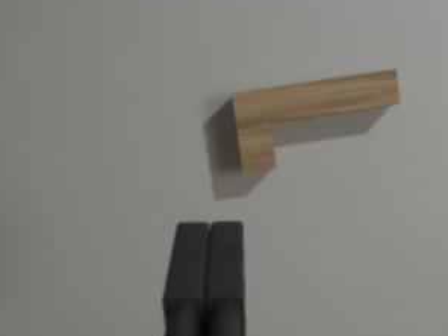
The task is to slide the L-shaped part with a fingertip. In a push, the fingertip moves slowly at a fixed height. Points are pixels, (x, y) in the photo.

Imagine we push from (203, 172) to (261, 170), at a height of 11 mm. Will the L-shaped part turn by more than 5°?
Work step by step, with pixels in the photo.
In the photo, it goes mostly right.
The center of mass is at (301, 110).
The push's line passes below the center of mass.
Pushing right, below the center of mass, turns it counterclockwise.
Answer: Yes
